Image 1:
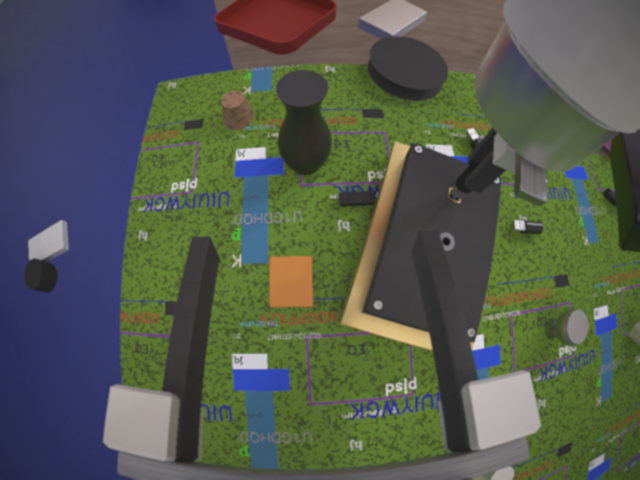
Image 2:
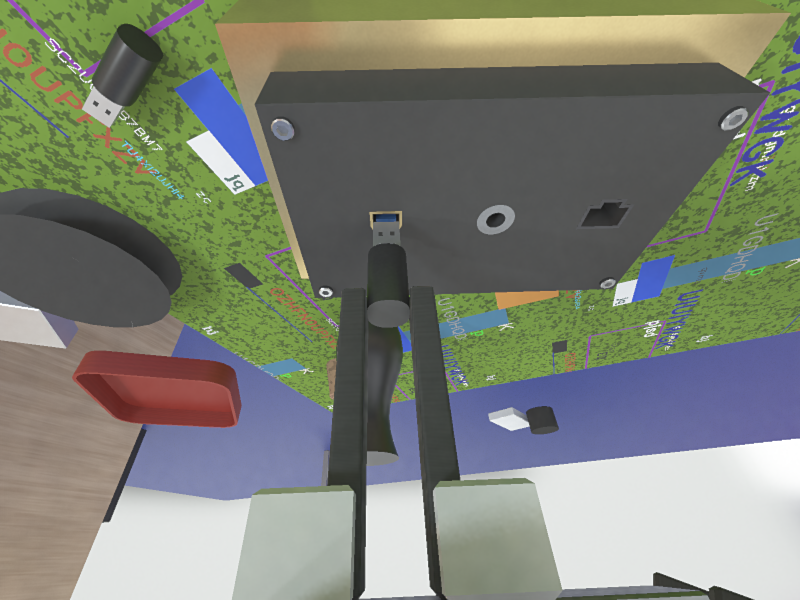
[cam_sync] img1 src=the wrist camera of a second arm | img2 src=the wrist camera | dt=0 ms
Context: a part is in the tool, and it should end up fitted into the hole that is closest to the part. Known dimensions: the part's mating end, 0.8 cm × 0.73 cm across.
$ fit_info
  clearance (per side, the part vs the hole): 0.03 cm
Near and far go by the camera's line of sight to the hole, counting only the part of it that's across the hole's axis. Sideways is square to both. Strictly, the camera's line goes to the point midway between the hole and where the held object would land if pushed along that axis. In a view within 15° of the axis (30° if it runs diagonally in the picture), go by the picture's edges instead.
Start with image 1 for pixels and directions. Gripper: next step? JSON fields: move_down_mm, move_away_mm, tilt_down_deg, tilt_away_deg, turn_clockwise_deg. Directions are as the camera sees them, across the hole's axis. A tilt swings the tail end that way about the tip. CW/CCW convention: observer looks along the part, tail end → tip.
{"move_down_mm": 0.1, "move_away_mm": 0.1, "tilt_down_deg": 0, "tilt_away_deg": 0, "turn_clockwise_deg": 0}
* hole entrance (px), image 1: (455, 194)
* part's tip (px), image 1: (456, 192)
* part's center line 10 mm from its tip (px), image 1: (462, 186)
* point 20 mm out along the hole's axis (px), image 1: (466, 182)
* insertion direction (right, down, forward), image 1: [-0.01, 0.27, 0.96]
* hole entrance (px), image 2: (386, 223)
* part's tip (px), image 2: (386, 230)
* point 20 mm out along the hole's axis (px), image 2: (387, 268)
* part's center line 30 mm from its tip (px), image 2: (388, 306)
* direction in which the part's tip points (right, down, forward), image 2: [-0.03, -0.79, 0.62]
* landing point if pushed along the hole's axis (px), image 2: (386, 223)
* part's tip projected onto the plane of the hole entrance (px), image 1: (454, 194)
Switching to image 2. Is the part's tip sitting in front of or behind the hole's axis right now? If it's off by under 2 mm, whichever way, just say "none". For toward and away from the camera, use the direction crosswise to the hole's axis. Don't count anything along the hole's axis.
none
